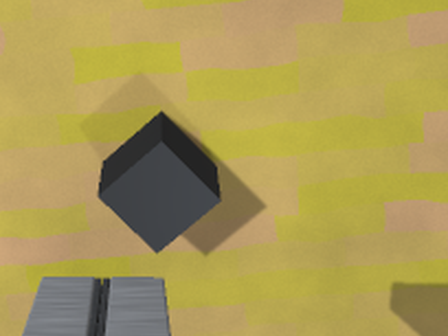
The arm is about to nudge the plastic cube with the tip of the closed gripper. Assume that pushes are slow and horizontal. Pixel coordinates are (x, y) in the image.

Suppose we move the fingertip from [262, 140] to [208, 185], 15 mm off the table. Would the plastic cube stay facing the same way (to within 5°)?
No.
